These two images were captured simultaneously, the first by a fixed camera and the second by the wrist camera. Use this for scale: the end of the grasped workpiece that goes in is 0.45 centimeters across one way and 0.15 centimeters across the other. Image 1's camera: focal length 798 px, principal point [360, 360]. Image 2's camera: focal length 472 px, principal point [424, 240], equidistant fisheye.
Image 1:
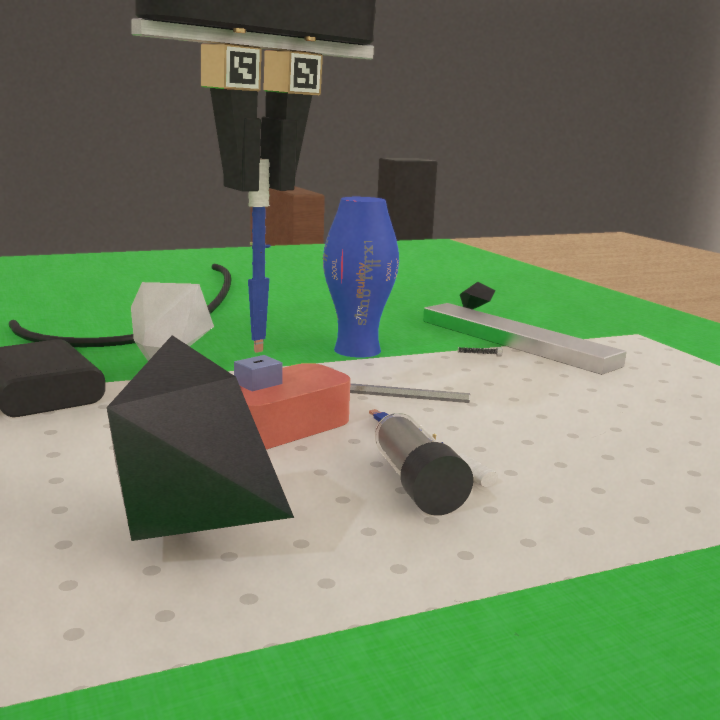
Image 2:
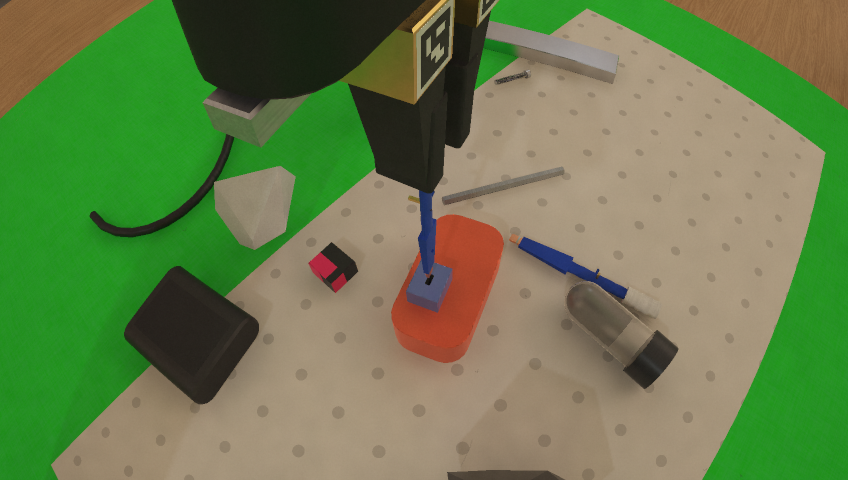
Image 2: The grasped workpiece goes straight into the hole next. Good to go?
Yes. It's lined up and straight, so push it straight in.
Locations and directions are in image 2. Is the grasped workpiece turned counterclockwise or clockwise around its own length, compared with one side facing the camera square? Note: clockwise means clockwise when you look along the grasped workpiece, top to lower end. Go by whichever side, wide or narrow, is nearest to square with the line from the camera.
clockwise
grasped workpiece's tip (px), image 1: [258, 351]
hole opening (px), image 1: [258, 361]
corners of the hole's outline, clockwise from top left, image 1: [252, 362], [261, 360], [264, 361], [255, 363]
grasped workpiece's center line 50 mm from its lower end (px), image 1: [258, 246]
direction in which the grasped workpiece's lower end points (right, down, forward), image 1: [-0.04, 0.95, 0.30]
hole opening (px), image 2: [429, 279]
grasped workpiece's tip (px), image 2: [429, 274]
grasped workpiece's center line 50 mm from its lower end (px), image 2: [426, 203]
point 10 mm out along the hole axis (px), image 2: [428, 268]
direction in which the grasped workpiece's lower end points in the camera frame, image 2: [0.03, 0.53, 0.85]
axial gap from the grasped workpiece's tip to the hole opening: 4.8 mm
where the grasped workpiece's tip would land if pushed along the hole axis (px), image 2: [429, 279]
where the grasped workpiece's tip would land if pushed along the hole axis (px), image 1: [258, 361]
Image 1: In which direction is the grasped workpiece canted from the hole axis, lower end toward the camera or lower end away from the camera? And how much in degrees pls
0°
